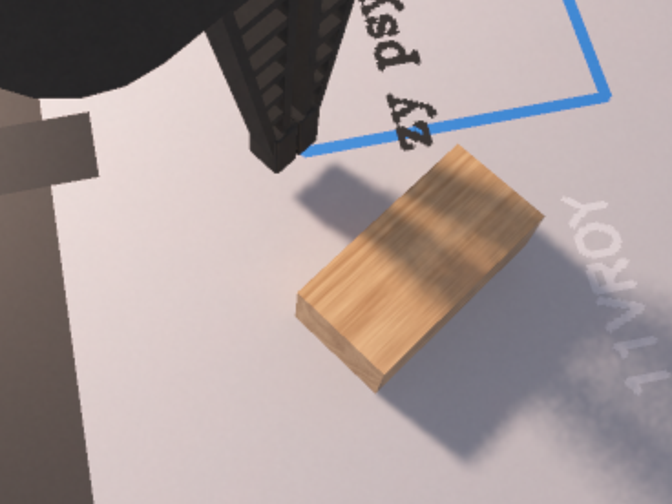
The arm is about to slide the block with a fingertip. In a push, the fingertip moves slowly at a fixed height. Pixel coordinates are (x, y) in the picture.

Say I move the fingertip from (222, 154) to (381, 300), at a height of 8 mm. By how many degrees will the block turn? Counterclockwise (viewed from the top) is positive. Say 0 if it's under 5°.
25
